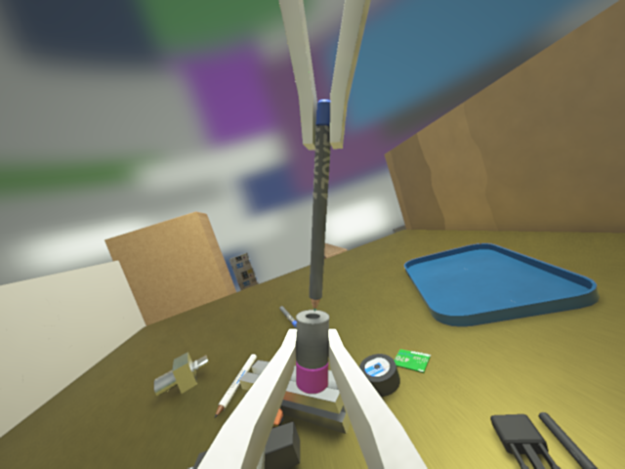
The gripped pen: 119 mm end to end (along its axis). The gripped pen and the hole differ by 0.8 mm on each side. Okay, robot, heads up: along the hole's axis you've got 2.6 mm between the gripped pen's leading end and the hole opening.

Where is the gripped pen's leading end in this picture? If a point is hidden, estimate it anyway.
(314, 311)

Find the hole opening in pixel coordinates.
(312, 316)

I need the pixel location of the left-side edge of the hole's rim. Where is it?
(304, 315)

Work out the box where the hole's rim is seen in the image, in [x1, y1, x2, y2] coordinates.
[304, 313, 320, 319]

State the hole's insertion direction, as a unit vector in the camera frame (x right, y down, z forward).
[-0.01, 1.00, 0.02]

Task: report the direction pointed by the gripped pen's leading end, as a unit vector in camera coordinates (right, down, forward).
[-0.04, 0.97, 0.24]

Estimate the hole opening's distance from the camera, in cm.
14.7 cm

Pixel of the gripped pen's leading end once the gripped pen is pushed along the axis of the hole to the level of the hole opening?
(314, 315)

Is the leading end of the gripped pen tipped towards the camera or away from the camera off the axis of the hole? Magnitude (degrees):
away, 13°

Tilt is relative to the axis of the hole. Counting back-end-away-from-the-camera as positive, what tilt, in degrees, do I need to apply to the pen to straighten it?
13 degrees

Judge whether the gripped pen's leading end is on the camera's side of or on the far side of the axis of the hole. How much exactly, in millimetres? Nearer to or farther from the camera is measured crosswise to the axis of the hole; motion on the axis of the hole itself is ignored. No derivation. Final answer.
far side, 1.0 mm

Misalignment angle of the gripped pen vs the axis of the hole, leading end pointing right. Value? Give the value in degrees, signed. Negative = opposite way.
-2

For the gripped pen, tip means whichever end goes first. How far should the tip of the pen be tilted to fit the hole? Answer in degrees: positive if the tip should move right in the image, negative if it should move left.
+2°
